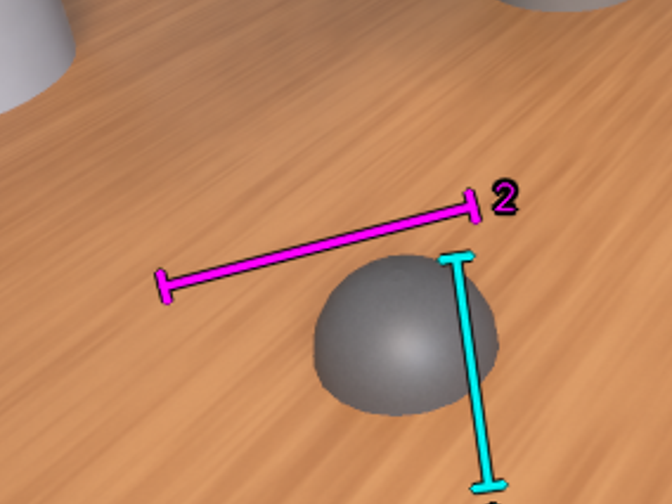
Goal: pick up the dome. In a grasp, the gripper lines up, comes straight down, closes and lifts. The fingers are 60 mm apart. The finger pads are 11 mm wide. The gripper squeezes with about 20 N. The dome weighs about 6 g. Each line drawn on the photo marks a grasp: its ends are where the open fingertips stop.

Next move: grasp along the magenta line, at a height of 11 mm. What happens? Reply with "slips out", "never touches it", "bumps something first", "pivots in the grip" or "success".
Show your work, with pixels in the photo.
Open fingertips: [163, 286] and [472, 206]
Way in: clear.
Between the pads: nothing. They close 4 mm to the side of it.
Answer: never touches it
